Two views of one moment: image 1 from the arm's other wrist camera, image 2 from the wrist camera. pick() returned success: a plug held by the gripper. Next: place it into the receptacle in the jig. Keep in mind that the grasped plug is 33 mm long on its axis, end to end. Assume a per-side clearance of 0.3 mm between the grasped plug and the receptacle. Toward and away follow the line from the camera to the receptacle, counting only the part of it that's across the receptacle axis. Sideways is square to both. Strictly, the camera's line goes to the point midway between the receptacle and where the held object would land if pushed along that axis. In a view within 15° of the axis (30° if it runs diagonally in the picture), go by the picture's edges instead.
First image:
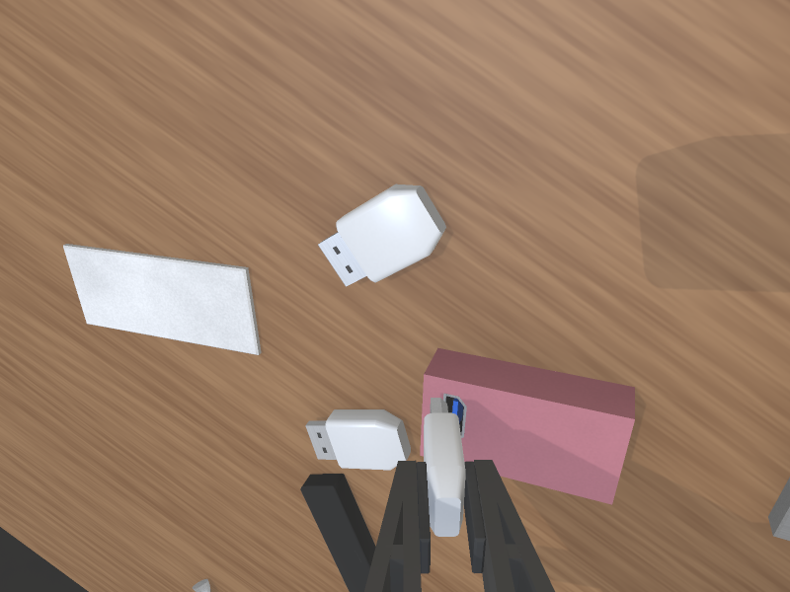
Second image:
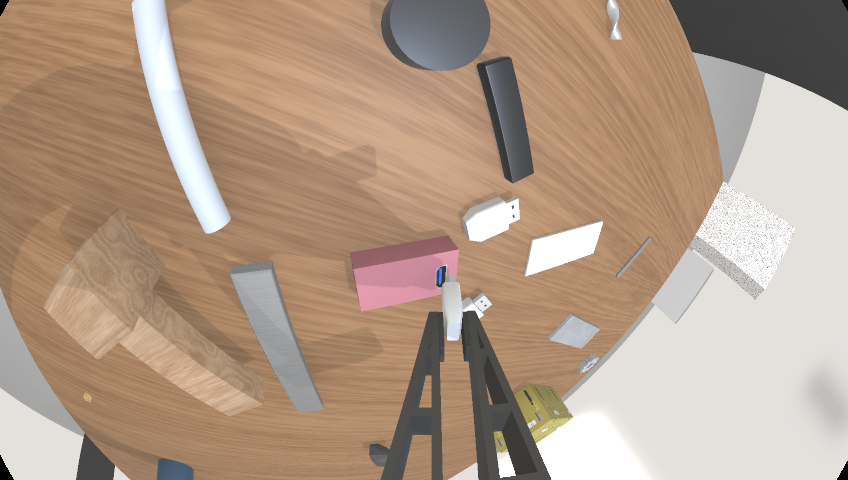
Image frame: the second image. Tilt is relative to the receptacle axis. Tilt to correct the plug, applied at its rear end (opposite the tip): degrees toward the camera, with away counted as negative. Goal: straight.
-10°
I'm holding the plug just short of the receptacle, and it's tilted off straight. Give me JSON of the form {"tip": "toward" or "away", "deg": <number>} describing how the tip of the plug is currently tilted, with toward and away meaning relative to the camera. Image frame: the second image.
{"tip": "away", "deg": 10}
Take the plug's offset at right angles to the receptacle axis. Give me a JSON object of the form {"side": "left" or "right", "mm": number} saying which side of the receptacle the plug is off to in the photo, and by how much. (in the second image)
{"side": "right", "mm": 1.8}
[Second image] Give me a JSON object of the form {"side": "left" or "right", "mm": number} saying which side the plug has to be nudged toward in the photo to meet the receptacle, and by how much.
{"side": "left", "mm": 1.8}
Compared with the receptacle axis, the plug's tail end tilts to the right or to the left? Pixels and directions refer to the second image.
Left
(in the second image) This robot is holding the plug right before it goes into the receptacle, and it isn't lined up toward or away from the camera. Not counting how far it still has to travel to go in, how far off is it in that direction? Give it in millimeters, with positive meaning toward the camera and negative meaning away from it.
-4.0 mm
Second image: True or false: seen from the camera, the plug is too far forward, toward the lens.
False
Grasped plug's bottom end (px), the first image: (438,417)
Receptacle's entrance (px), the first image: (453,419)
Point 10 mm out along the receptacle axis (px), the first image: (444,442)
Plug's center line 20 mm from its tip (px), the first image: (443,473)
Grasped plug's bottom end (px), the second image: (449,284)
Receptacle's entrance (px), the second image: (440,277)
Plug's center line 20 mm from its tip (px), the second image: (451,311)
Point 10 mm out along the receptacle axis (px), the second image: (448,289)
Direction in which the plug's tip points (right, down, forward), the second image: [0.01, -0.51, 0.86]
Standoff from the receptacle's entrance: 4.1 mm
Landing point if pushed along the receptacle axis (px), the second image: (446,280)
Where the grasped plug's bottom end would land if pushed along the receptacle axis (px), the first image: (442,408)
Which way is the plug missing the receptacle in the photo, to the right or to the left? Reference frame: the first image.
It's missing it to the left.
